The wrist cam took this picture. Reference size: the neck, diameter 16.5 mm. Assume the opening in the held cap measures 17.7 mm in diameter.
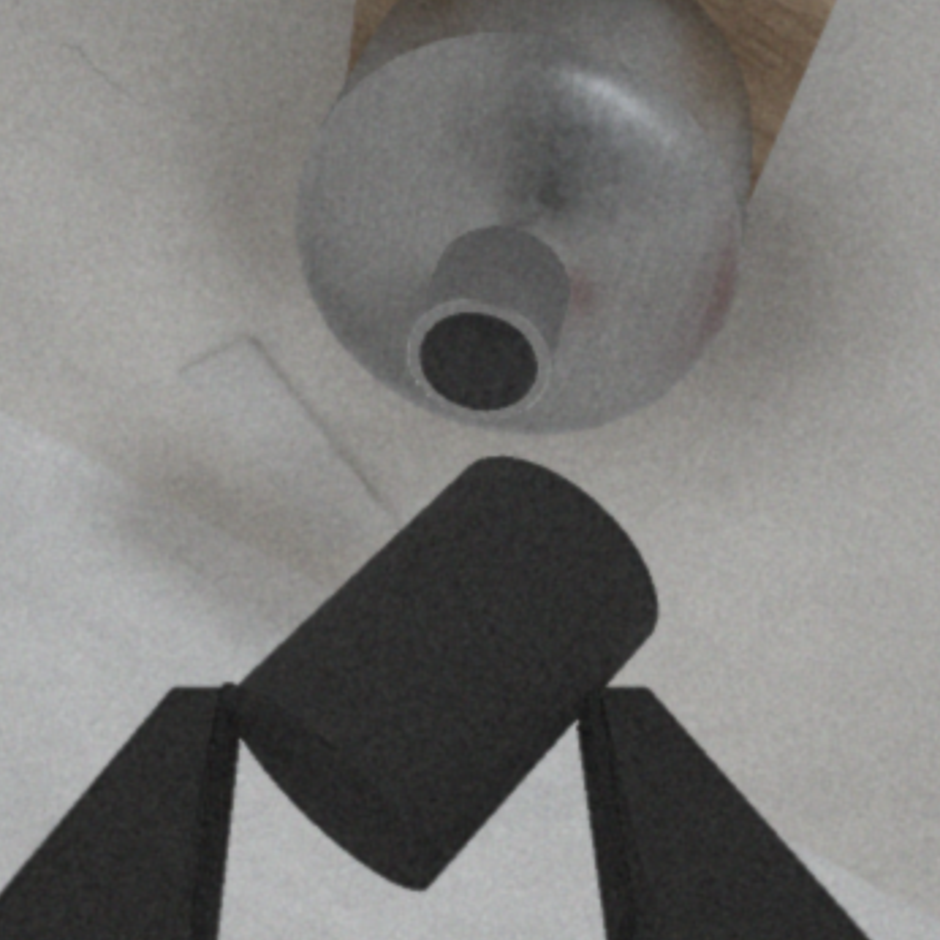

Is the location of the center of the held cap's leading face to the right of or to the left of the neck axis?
right

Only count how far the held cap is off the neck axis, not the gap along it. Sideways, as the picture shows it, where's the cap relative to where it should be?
Too far right

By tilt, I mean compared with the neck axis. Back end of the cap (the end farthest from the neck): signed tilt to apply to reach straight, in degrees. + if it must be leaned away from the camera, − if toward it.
-11°

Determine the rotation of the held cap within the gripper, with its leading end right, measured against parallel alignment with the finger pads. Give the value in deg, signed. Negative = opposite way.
41

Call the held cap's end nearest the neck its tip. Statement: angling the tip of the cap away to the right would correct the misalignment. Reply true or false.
false

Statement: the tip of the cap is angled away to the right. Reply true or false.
true

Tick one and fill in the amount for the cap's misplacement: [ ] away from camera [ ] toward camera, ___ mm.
Toward camera, 8.5 mm

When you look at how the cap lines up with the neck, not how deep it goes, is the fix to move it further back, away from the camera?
Yes

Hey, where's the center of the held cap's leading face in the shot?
(555, 554)

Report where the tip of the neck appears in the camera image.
(477, 363)

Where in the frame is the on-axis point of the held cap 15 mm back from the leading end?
(446, 667)

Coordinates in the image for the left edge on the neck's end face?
(406, 345)

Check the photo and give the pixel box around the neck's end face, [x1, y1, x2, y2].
[406, 300, 550, 420]

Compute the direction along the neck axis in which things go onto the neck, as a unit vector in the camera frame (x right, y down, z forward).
[0.24, -0.74, 0.63]

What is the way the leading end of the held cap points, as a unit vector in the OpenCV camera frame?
[0.66, -0.65, 0.39]

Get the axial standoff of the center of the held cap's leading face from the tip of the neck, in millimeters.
33.7

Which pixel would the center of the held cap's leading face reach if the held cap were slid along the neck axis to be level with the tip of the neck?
(603, 328)

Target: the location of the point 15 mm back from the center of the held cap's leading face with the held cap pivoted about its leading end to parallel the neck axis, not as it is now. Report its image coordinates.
(527, 687)
